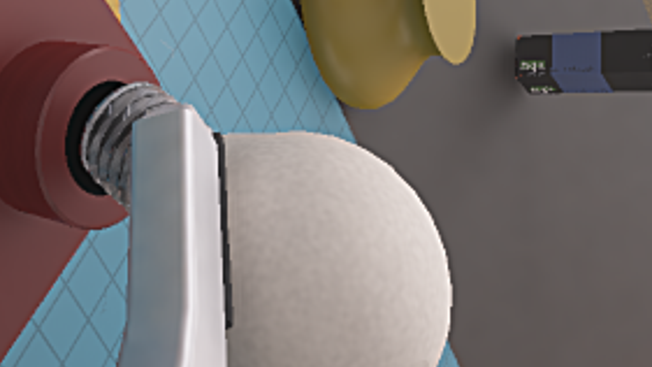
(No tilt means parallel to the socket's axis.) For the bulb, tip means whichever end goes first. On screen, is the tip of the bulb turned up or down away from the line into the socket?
up
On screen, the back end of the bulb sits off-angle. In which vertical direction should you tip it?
Up
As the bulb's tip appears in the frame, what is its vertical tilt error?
Tip tilted up
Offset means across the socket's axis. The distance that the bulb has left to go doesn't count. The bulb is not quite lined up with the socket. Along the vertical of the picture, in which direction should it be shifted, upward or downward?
Downward
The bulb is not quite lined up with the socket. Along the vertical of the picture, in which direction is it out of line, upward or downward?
Upward
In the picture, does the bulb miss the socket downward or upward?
It misses upward in the picture.
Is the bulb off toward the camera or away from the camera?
toward the camera
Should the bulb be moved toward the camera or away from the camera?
away from the camera
